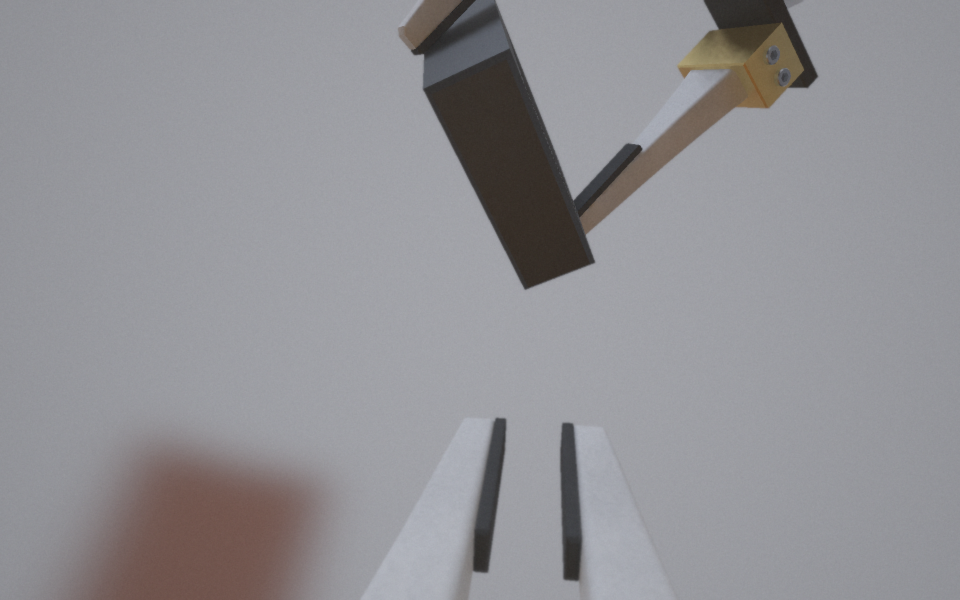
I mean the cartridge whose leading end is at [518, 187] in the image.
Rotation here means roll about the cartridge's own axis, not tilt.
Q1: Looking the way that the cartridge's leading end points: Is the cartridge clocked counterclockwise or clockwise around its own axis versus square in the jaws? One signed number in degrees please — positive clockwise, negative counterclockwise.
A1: -15
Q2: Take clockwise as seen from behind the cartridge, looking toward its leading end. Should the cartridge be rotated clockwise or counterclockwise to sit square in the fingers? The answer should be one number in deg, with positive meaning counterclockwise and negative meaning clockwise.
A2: -15
